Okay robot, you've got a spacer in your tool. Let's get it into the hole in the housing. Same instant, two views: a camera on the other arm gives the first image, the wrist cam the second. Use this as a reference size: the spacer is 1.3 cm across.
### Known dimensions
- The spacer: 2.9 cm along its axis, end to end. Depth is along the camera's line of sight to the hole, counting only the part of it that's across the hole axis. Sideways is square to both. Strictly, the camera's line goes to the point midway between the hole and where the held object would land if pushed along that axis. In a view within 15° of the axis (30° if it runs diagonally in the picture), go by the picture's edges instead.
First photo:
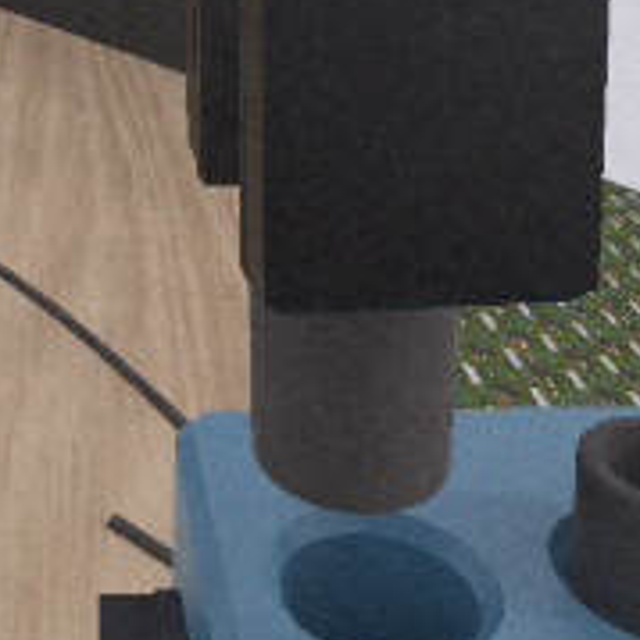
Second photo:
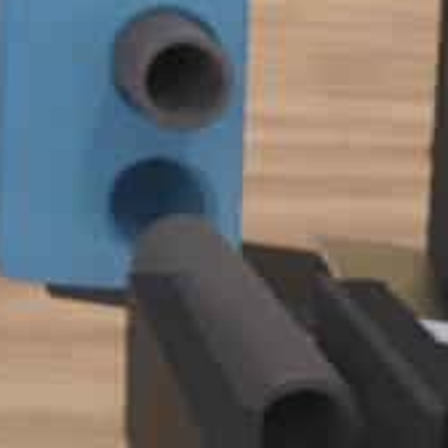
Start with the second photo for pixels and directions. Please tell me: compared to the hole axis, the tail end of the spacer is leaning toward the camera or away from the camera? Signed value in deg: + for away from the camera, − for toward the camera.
6
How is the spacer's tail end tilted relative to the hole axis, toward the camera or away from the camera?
Away
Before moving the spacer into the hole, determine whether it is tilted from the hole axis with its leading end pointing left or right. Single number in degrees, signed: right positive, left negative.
-3
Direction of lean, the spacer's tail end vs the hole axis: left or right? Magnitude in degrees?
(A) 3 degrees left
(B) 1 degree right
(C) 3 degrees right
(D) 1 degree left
C
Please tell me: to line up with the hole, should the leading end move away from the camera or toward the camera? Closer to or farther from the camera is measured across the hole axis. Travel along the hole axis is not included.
Toward
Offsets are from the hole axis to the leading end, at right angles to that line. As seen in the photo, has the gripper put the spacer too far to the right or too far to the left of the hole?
It has put it too far to the left.
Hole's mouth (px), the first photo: (379, 578)
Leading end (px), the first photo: (349, 445)
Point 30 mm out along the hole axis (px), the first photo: (397, 153)
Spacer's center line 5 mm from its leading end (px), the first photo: (350, 380)
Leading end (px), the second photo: (181, 263)
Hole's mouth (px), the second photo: (160, 209)
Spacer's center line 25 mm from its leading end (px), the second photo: (283, 410)
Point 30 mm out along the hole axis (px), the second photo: (241, 342)
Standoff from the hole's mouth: 0.97 cm
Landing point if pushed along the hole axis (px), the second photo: (159, 227)
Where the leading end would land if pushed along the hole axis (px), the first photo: (344, 578)
